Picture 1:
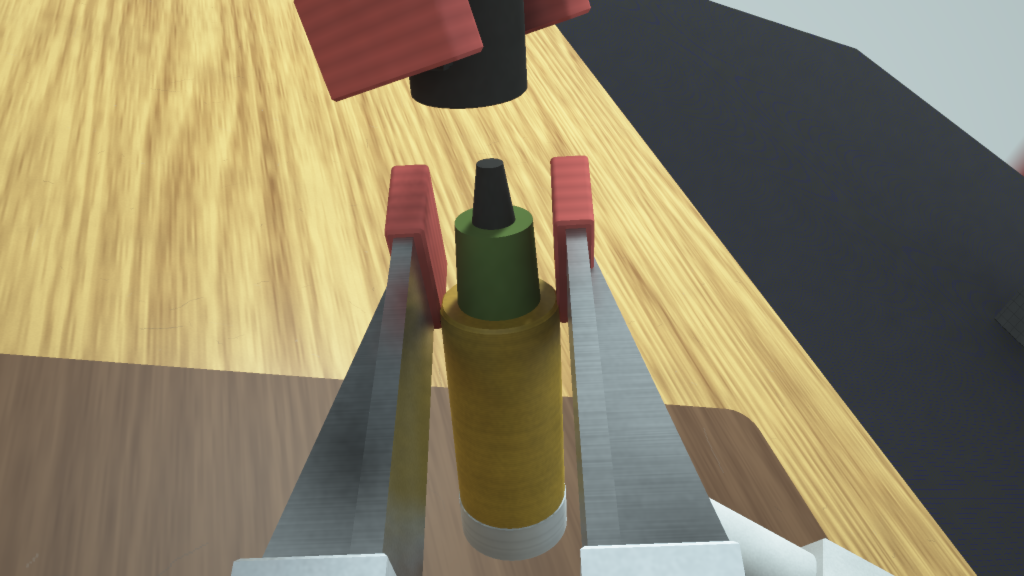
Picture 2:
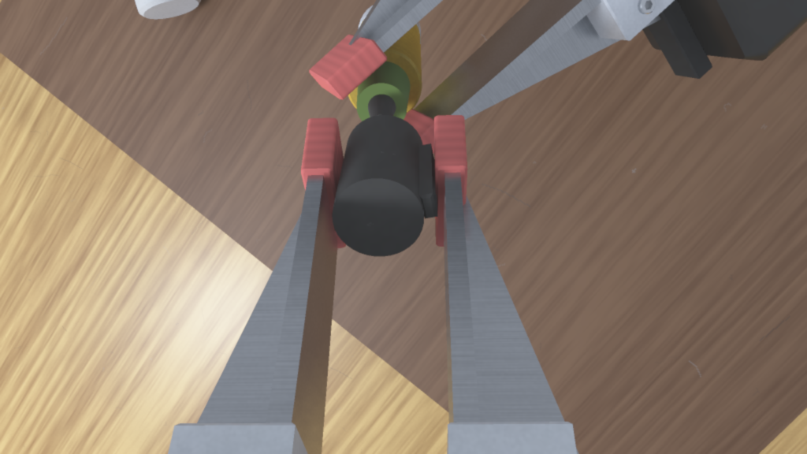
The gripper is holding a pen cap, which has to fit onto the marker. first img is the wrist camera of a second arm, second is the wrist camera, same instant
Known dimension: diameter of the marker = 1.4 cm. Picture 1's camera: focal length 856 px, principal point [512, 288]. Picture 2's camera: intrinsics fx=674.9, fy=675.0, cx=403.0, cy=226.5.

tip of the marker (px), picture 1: [489, 163]
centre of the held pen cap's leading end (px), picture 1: [469, 91]
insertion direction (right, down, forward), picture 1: [0.05, 0.87, 0.49]
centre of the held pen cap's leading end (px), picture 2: [385, 150]
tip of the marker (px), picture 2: [380, 123]
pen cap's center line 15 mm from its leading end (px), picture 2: [381, 182]
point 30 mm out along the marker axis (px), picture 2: [373, 183]
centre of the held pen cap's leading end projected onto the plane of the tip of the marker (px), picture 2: [386, 129]
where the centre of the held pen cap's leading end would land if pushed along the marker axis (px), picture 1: [475, 164]

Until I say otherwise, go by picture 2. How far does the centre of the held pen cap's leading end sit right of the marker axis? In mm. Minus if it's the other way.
1.7

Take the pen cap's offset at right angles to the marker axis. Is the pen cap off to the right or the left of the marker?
It's off to the right.

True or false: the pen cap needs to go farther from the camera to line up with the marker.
False

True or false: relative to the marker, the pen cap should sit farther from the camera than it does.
False

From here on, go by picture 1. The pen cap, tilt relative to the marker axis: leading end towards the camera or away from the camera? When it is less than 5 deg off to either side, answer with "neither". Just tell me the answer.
neither

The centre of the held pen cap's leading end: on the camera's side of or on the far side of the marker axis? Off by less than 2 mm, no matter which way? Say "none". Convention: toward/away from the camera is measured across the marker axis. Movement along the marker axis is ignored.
none

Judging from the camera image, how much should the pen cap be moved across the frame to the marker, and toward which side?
2.2 mm toward the right

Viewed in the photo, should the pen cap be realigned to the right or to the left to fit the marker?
Right
